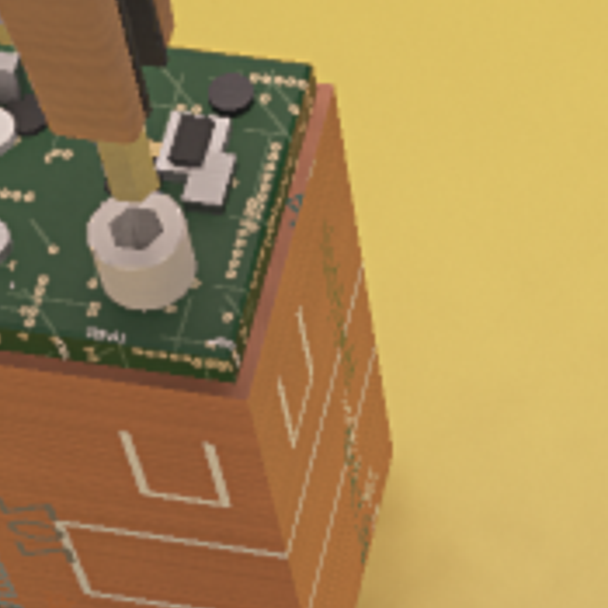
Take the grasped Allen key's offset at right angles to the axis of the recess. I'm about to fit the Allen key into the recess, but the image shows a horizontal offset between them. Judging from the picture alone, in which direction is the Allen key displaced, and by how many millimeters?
Right, 1 mm.

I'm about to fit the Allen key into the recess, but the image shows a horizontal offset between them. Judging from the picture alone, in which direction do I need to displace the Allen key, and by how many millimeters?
Left, 1 mm.

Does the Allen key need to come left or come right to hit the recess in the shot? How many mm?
Left, 1 mm
